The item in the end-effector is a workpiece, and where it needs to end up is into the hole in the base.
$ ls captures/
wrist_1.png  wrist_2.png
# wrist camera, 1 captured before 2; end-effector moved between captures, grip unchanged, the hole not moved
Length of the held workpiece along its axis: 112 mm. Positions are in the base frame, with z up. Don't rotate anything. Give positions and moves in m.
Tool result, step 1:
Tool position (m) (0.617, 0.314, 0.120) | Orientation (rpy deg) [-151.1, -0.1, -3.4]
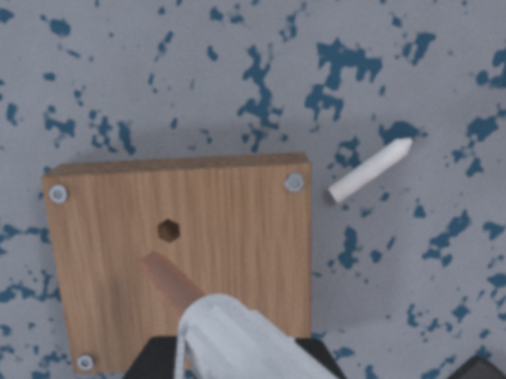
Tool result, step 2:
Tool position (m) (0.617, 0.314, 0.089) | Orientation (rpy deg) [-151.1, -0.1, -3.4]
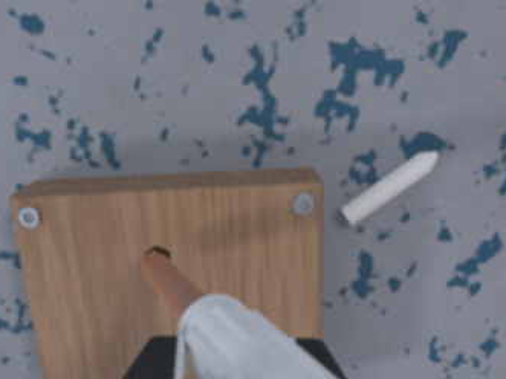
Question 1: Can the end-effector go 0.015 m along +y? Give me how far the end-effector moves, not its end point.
(0.000, 0.015, 0.000)
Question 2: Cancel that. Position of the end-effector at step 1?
(0.617, 0.314, 0.120)
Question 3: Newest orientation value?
[-151.1, -0.1, -3.4]
